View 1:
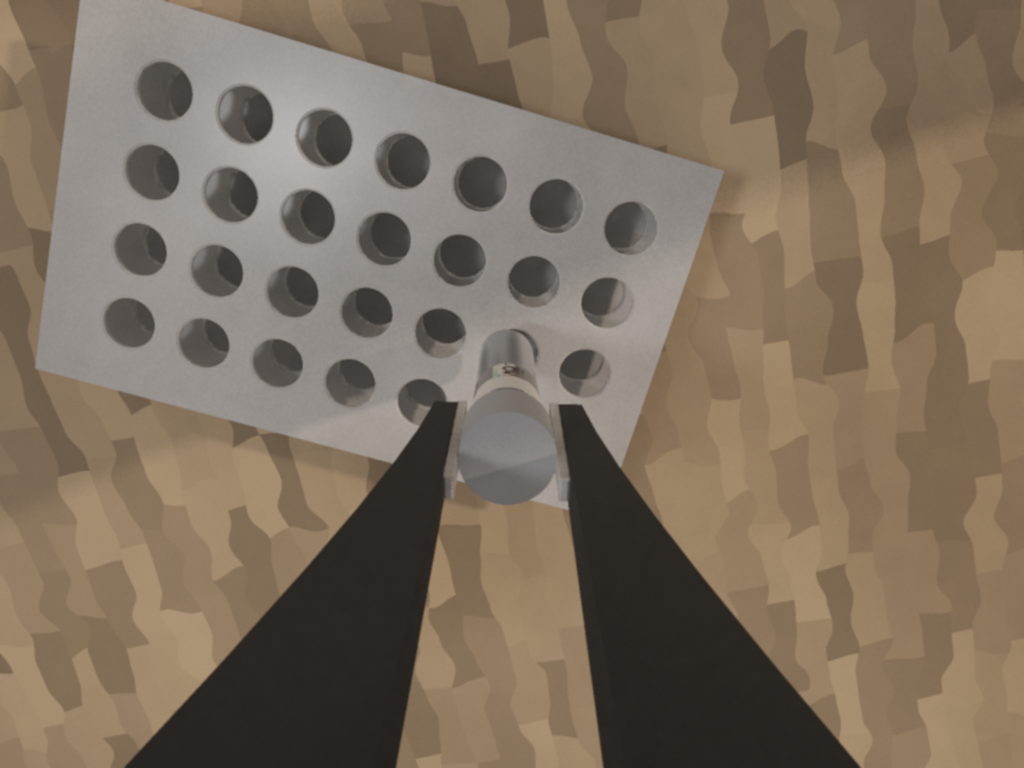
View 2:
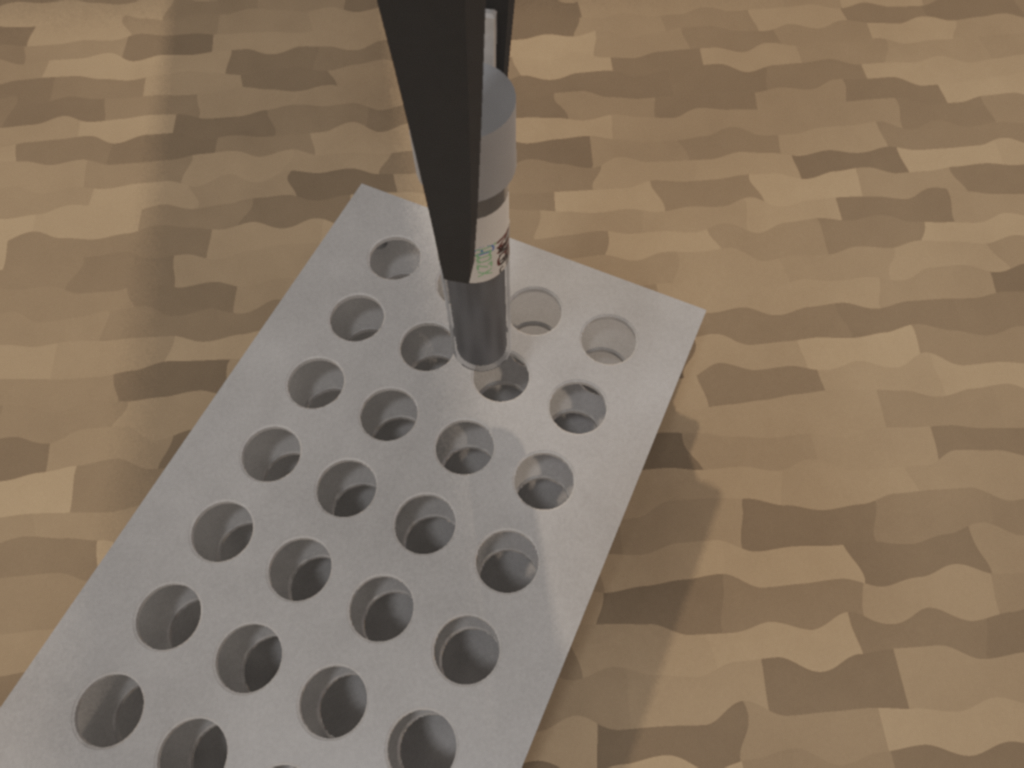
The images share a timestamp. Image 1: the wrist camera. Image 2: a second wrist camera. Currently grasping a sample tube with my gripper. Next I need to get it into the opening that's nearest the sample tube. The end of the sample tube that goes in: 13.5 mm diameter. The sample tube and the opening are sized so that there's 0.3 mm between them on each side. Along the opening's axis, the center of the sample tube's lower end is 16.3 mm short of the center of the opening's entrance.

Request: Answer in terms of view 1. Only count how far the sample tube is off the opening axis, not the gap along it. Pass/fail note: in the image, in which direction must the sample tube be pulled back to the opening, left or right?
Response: Right
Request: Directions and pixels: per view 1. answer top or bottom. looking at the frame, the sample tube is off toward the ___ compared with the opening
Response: top
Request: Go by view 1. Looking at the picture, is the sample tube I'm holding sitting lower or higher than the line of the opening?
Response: higher
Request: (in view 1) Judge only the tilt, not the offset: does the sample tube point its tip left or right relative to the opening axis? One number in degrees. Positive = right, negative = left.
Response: -1
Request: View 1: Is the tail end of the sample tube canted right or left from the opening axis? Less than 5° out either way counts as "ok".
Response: ok
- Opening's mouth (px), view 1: (512, 354)
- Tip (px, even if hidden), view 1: (506, 354)
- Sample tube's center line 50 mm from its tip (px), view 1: (507, 415)
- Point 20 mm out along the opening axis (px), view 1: (512, 373)
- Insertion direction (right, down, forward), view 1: [0.00, -0.27, 0.96]
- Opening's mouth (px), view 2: (501, 375)
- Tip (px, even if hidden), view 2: (482, 347)
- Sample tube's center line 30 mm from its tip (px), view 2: (475, 271)
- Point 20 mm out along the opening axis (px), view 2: (499, 335)
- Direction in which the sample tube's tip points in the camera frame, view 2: [0.01, 0.45, 0.89]
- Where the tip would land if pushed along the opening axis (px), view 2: (484, 379)
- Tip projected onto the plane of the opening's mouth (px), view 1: (506, 340)
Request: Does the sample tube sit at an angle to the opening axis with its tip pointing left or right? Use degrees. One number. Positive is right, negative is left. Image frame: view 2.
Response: 0
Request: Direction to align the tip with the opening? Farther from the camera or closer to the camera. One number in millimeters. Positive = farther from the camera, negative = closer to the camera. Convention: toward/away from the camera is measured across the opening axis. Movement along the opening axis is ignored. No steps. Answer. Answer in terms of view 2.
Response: 0.8
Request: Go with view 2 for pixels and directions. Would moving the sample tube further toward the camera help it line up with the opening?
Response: No
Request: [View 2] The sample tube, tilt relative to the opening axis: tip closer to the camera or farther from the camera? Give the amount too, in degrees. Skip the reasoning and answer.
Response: Closer, 1°
